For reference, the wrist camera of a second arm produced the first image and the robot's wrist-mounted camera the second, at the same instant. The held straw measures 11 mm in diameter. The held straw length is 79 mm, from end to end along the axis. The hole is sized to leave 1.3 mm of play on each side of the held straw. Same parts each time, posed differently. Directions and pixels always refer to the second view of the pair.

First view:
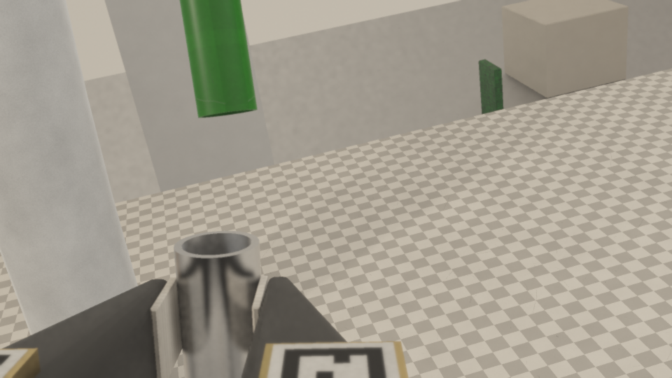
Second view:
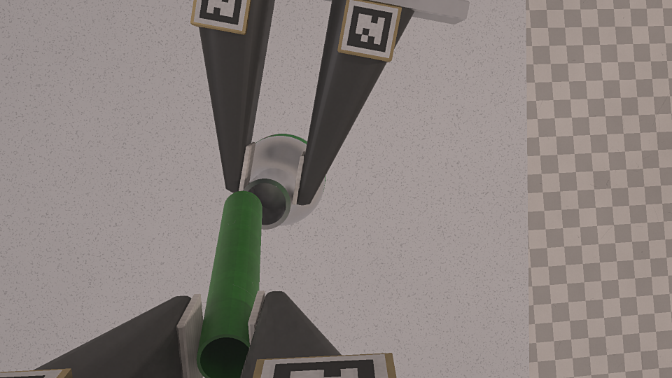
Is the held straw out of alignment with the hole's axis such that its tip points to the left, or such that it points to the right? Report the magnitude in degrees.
left, 5°
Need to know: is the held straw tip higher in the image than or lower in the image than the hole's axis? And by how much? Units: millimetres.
higher, 2.7 mm
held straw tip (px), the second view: (243, 208)
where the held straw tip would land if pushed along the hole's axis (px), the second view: (253, 195)

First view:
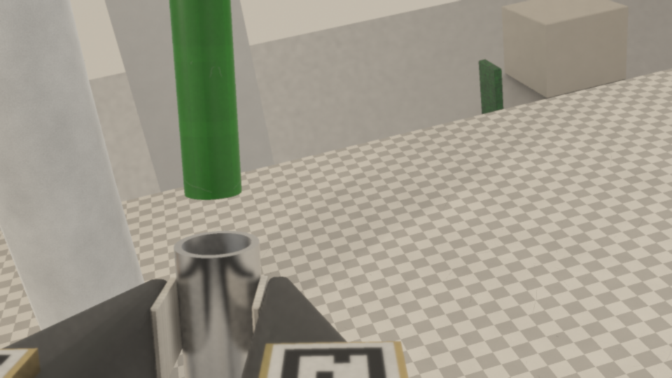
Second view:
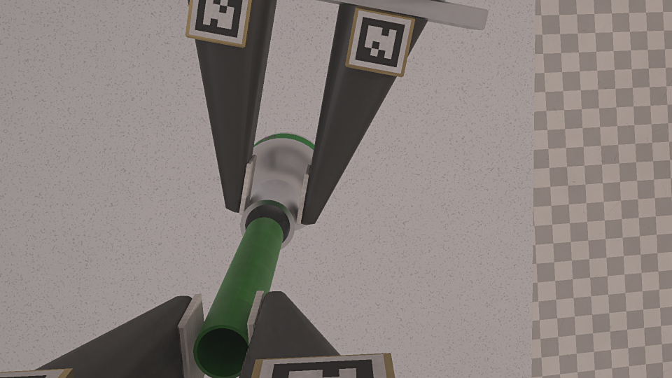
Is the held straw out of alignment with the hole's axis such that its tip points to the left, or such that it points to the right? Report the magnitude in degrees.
0°
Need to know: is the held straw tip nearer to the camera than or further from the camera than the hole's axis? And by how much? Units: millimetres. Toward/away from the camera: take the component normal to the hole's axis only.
0.0 mm
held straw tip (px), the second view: (264, 235)
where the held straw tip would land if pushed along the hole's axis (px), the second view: (267, 226)

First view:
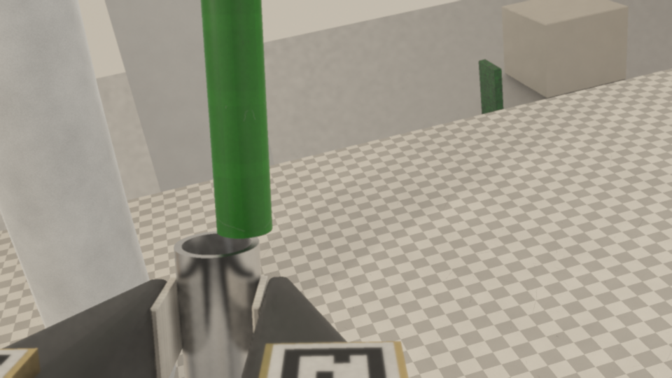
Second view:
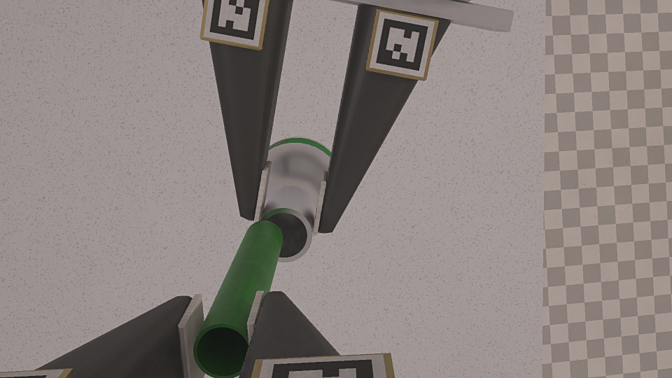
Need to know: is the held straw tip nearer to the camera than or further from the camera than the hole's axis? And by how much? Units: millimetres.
further, 2.0 mm
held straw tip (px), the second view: (264, 238)
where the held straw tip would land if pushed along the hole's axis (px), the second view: (264, 236)
